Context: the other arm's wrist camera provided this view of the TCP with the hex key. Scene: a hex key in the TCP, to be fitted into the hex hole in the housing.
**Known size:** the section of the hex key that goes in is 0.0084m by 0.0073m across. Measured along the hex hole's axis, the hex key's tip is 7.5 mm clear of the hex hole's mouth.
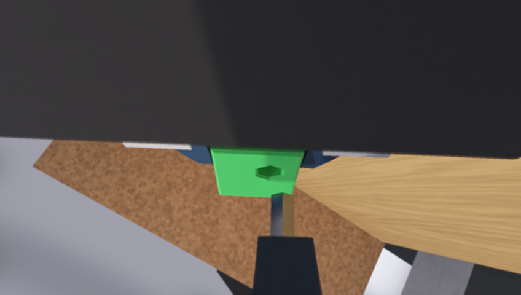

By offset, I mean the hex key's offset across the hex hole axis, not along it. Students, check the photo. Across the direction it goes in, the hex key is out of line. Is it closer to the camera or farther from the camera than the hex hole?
Farther

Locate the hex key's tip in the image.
[282, 196]

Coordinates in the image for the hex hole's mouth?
[269, 173]

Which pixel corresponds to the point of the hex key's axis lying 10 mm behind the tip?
[282, 226]

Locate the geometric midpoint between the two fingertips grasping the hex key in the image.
[283, 248]

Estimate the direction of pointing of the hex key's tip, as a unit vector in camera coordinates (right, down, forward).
[0.03, -0.87, 0.49]

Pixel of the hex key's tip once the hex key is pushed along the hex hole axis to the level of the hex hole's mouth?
[282, 175]

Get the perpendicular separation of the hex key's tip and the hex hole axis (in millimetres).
5 mm
